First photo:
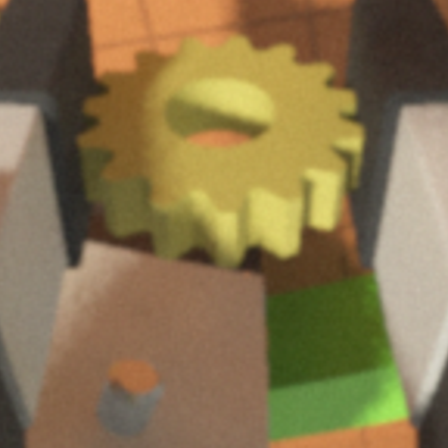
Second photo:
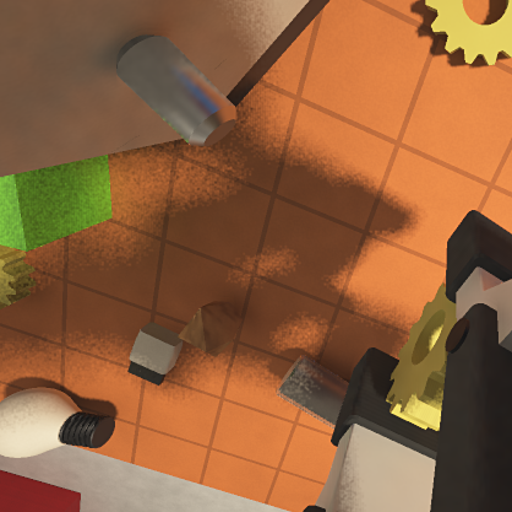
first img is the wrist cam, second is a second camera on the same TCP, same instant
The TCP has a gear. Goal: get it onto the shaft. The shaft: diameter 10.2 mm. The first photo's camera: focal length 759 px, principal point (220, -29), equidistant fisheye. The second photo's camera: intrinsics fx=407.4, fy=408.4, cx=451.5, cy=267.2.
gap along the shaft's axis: 54.8 mm
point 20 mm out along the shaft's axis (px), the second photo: (305, 217)
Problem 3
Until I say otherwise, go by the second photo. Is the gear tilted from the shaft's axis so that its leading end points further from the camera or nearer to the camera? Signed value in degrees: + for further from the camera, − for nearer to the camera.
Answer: 5.1
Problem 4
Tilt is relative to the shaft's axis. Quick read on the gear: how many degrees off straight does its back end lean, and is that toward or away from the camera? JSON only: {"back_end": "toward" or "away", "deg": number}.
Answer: {"back_end": "toward", "deg": 5.1}
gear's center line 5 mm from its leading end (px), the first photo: (219, 133)
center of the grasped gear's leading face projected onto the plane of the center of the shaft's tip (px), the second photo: (220, 130)
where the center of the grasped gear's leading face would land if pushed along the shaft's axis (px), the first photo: (134, 378)
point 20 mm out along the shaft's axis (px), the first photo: (163, 315)
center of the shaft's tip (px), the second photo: (220, 132)
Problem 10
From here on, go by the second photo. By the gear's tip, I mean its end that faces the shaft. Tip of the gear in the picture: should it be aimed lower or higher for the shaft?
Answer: higher
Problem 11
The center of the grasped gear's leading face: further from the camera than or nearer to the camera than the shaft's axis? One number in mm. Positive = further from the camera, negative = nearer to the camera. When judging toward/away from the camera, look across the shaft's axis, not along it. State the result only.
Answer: -0.8
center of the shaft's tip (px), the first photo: (138, 376)
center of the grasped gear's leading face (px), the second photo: (428, 336)
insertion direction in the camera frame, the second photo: [-0.64, -0.70, -0.30]
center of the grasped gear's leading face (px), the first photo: (219, 164)
